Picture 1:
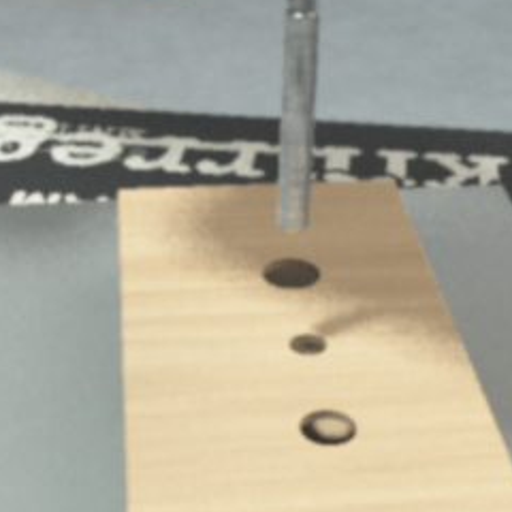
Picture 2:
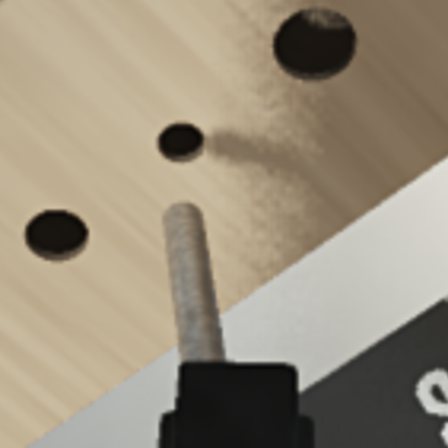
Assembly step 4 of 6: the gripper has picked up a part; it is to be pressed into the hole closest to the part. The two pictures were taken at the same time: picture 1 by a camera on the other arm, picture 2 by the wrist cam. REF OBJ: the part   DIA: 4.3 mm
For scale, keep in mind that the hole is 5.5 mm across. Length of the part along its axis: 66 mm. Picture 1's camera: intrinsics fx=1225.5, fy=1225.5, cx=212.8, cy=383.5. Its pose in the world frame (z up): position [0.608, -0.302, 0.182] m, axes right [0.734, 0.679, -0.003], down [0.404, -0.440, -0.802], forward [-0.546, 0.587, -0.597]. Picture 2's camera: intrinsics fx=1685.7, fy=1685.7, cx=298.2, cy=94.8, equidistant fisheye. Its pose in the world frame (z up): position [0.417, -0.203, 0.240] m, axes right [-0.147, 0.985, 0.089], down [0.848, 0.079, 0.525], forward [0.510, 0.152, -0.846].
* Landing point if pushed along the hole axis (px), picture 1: (288, 338)
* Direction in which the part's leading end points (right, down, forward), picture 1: [-0.01, 0.83, 0.55]
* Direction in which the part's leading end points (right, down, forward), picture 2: [-0.14, -0.50, 0.85]
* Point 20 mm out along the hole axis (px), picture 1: (314, 221)
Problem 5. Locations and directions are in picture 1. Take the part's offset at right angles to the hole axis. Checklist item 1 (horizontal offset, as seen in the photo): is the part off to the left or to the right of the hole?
Left
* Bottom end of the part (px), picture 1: (292, 226)
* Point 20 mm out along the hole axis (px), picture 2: (187, 250)
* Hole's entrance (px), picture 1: (307, 343)
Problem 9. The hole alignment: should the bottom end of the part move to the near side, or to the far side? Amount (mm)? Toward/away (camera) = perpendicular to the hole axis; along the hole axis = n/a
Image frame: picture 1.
1.3 mm to the near side
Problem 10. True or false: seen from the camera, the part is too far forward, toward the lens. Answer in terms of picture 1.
False
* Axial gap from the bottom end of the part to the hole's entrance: 18.4 mm
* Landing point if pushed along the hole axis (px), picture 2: (177, 120)
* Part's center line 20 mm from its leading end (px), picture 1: (299, 83)
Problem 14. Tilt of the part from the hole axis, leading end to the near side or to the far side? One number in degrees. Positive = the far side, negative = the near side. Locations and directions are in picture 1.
-3.1
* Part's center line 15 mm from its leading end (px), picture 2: (195, 305)
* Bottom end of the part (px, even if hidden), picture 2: (182, 216)
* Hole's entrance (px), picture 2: (181, 143)
